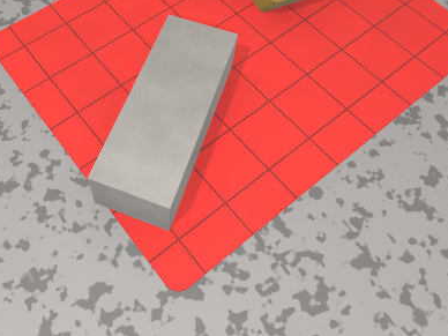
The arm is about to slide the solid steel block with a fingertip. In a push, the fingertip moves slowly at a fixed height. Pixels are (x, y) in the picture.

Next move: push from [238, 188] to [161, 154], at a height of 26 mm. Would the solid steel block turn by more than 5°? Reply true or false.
true
